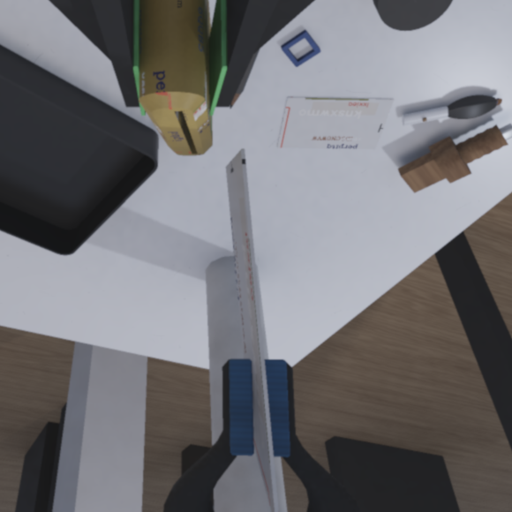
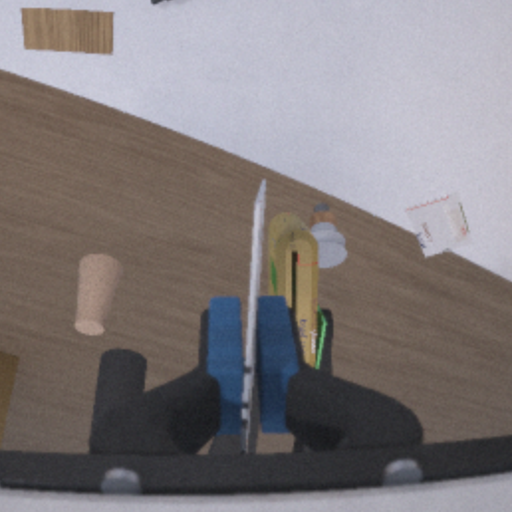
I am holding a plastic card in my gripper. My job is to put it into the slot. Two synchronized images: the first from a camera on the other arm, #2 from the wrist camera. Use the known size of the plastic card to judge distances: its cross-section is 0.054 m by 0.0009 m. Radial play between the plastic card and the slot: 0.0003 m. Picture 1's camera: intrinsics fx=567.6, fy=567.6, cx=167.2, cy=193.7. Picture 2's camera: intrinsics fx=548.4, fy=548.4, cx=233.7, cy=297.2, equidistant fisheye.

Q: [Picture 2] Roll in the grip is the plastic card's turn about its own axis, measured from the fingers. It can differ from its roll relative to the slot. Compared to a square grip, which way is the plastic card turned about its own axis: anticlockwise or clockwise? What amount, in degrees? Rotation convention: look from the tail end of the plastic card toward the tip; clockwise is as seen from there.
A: Clockwise, 3.9 degrees
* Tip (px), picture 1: (233, 158)
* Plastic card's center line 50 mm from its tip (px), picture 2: (254, 318)
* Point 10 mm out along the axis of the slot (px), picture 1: (188, 178)
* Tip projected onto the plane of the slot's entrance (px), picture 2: (258, 267)
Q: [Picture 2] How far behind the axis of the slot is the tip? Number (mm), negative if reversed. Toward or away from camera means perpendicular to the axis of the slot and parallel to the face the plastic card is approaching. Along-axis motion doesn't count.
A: -24.4
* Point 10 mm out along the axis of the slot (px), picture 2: (297, 348)
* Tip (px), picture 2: (259, 269)
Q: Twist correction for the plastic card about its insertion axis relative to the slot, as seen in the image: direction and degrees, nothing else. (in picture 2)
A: counterclockwise 3.8°
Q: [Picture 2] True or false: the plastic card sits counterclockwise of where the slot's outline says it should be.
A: False.
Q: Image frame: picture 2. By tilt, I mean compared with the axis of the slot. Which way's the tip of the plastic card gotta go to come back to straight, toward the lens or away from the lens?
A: Toward
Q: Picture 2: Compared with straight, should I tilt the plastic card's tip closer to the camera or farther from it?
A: Closer to the camera.
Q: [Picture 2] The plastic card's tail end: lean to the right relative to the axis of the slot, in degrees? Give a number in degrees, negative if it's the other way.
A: -3.4
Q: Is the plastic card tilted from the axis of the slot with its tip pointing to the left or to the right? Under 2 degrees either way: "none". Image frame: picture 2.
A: Right
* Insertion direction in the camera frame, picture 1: [0.00, -1.00, 0.08]
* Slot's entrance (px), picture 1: (188, 136)
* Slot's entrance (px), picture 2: (293, 335)
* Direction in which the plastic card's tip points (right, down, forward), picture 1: [-0.09, -1.00, 0.03]
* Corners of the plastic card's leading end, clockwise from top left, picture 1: (240, 149), (244, 149), (228, 165), (225, 165)
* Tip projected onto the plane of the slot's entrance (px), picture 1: (233, 150)
